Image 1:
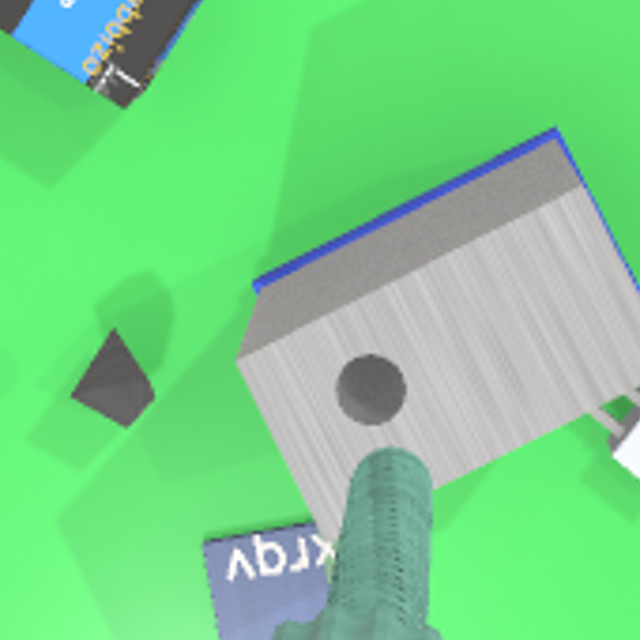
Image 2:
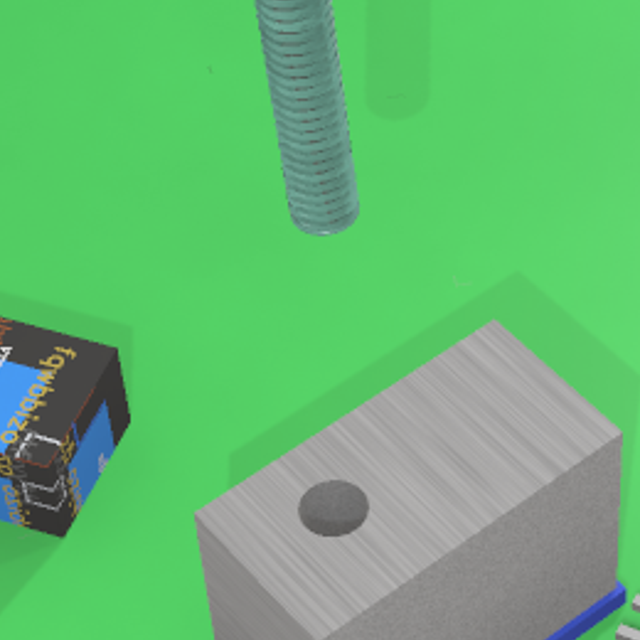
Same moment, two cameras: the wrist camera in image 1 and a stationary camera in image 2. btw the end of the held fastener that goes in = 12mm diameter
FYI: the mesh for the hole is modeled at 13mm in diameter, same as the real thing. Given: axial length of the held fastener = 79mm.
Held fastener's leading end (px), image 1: (392, 487)
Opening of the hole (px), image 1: (370, 390)
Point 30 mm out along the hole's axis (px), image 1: (367, 451)
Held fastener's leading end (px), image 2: (325, 212)
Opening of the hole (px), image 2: (333, 508)
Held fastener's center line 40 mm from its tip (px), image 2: (297, 31)
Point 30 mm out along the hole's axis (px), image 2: (323, 404)
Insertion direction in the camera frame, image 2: [0.01, 0.68, 0.74]
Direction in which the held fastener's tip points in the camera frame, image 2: [0.05, 0.69, 0.72]
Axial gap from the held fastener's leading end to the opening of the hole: 68.2 mm
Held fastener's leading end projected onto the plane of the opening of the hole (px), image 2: (347, 465)
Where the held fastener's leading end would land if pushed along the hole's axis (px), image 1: (394, 340)

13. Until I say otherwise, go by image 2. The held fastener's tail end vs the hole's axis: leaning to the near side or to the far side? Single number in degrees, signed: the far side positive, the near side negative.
1

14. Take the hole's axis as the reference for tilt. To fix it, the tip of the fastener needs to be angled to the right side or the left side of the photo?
It needs to be angled to the left side.

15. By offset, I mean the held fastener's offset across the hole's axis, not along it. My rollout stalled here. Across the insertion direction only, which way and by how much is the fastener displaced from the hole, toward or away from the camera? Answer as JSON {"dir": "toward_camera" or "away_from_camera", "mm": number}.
{"dir": "away_from_camera", "mm": 9.6}

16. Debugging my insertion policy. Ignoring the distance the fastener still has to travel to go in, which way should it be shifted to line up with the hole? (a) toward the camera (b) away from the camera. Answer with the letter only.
a

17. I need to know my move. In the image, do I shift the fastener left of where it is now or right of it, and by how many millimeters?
Left of it, 3.3 mm

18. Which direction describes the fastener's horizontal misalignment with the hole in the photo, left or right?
Right

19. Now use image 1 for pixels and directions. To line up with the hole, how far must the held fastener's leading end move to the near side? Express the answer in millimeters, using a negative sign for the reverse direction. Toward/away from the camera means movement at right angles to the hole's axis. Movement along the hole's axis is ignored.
-9.4

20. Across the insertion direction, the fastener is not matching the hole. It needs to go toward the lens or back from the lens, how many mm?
Back from the lens, 9.4 mm.
